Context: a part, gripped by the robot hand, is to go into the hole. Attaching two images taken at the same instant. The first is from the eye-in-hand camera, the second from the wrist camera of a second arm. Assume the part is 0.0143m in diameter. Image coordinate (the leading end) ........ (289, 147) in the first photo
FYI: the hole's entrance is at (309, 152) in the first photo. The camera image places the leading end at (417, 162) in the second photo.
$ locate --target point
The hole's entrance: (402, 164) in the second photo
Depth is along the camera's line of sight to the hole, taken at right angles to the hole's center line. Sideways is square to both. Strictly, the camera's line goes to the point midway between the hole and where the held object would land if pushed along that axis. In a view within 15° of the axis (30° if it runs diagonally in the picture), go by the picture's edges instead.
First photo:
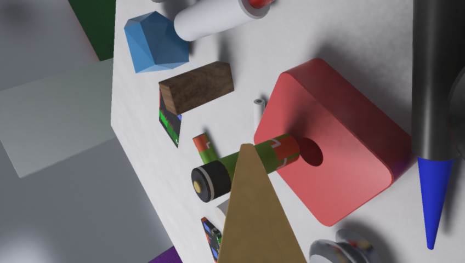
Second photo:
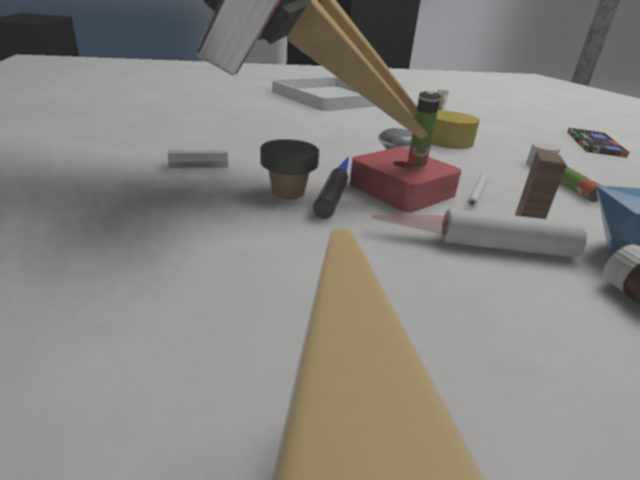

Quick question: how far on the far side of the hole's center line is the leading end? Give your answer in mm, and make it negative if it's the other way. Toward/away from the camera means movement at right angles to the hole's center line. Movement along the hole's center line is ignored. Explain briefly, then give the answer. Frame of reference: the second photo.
The second photo: leading end at (417, 162), hole at (402, 164)
The first photo: leading end at (289, 147), hole at (309, 152)
Let g be the gap along the axis, d the offset away from the second photo's camera, and s the offset to the right in the second photo
s ≈ 10.3 mm
In the second photo it looks 2.5 mm out along the axis: 0.95 g + 0.31 d - 0.01 s = 2.5
In the first photo it looks -7.1 mm across the axis (down is positive): 0.75 d - 0.66 s = -7.1
Solving: g = 2.9 mm, d = -0.4 mm
Answer: -0.4
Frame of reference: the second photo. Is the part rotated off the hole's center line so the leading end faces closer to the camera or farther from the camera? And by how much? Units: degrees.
farther, 9°
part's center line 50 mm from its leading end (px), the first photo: (199, 185)
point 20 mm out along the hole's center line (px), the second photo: (407, 137)
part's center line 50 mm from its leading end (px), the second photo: (430, 94)
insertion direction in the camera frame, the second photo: [-0.07, 0.87, 0.49]
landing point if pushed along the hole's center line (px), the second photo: (416, 166)
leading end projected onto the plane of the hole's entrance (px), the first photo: (293, 145)
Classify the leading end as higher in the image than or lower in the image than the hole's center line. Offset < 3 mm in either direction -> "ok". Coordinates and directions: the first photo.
higher
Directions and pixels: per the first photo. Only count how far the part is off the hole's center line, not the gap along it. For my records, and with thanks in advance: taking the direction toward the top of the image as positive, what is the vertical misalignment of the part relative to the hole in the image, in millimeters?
+6.9 mm
